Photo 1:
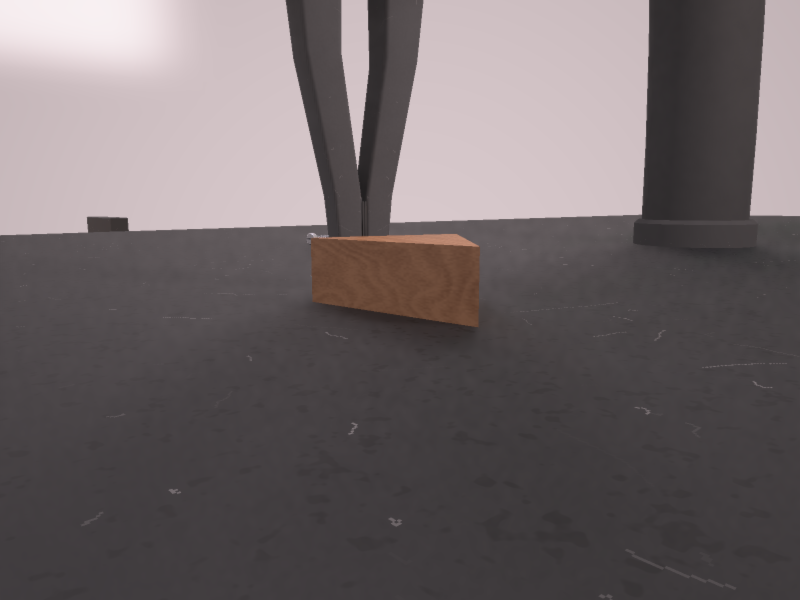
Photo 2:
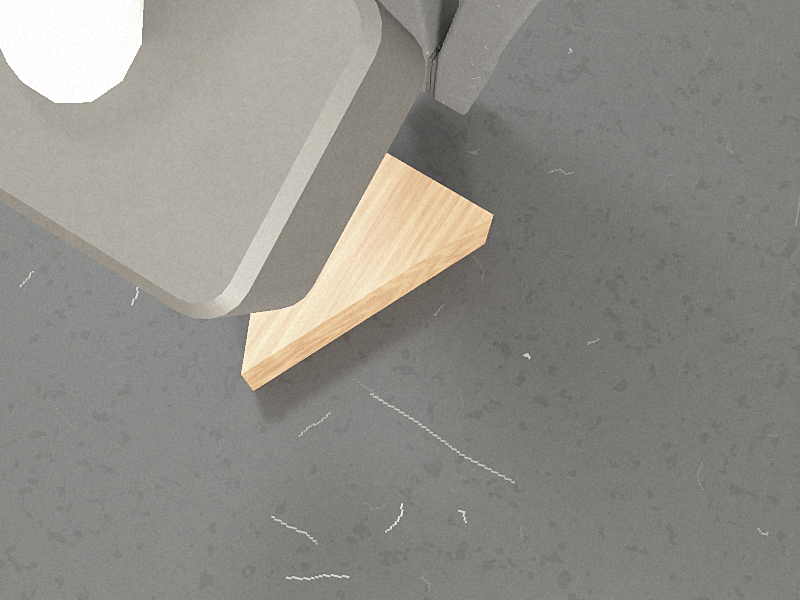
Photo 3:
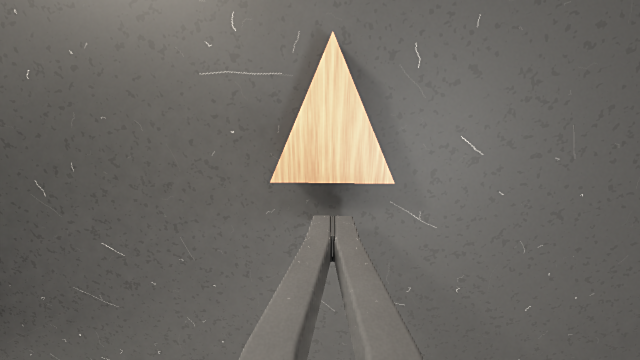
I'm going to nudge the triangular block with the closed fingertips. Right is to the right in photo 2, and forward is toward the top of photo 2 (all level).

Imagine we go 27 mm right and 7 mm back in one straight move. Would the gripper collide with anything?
No.
